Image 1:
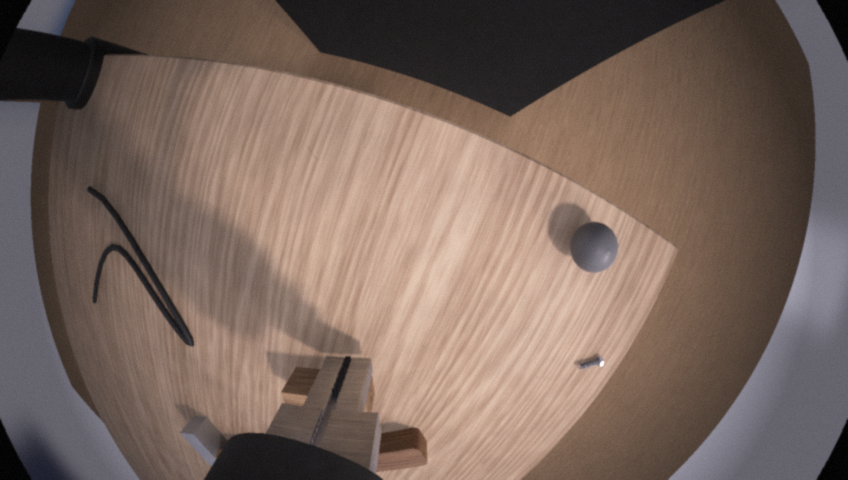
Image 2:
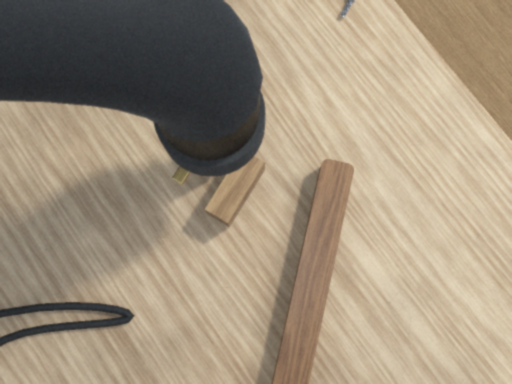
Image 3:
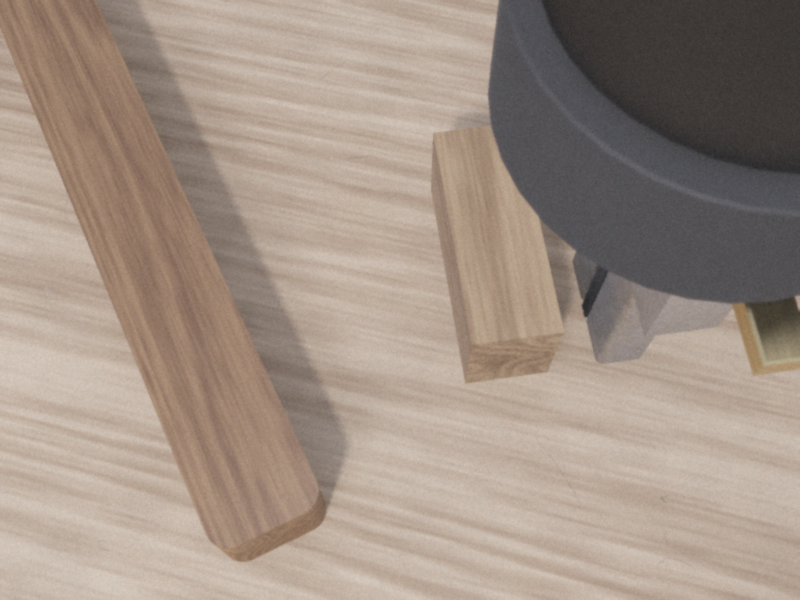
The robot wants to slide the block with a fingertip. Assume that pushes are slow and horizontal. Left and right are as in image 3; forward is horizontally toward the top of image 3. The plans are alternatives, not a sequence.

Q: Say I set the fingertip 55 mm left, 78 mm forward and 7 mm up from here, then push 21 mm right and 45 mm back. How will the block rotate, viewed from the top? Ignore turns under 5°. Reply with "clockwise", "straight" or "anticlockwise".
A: straight

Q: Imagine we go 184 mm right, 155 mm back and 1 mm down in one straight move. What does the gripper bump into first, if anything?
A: Nothing

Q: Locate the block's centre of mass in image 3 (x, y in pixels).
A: (491, 254)

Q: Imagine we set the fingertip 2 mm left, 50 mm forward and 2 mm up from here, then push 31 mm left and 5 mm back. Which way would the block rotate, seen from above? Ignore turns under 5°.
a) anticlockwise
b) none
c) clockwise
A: a

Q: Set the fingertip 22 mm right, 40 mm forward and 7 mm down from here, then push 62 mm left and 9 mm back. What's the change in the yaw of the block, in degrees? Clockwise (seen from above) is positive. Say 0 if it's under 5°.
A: -36

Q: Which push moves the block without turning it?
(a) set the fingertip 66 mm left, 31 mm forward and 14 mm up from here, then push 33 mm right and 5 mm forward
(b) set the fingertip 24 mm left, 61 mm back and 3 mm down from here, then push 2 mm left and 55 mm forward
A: (b)

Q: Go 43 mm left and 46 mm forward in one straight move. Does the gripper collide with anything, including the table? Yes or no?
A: Yes
